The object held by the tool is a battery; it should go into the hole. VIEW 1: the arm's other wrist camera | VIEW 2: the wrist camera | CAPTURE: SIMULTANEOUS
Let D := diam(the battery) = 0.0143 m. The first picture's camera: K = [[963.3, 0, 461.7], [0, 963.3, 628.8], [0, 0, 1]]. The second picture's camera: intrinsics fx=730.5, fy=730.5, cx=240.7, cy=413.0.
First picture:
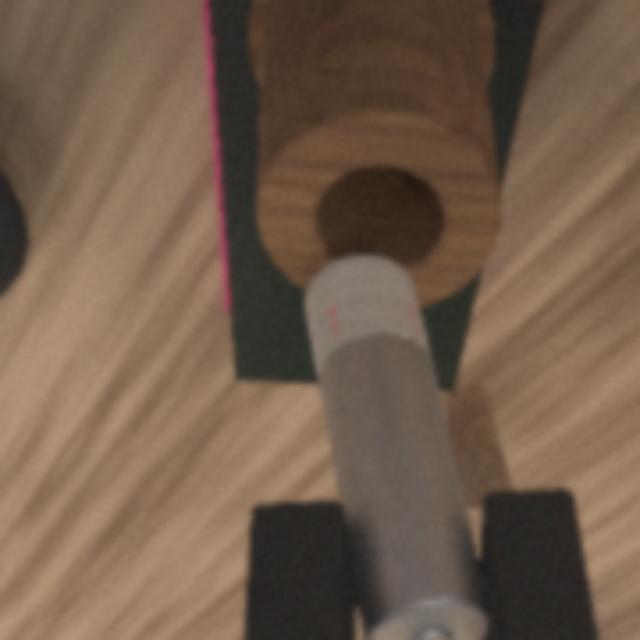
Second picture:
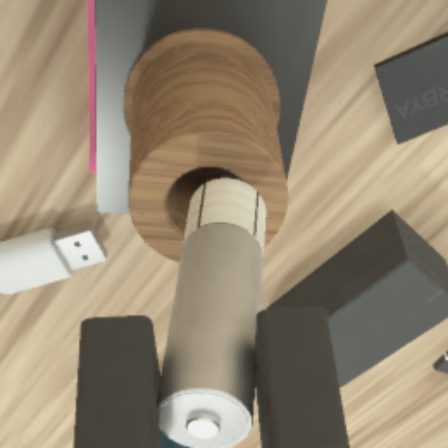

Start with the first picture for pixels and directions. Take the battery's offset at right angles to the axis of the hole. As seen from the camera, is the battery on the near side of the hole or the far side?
far
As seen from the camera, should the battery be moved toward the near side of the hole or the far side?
near
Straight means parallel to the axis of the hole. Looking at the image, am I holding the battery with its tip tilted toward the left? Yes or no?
Yes
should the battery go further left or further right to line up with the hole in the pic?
further right
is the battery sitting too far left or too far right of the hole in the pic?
too far left
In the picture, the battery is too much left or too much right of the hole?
Too much left
